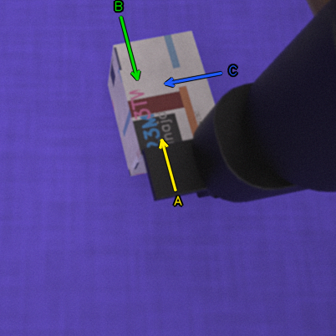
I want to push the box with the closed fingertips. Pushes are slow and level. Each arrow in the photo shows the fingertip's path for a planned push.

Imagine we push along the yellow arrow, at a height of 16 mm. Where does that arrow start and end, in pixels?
From [175, 190] to [161, 140]

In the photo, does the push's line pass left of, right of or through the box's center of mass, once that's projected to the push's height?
Through it

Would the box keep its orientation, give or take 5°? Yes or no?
Yes
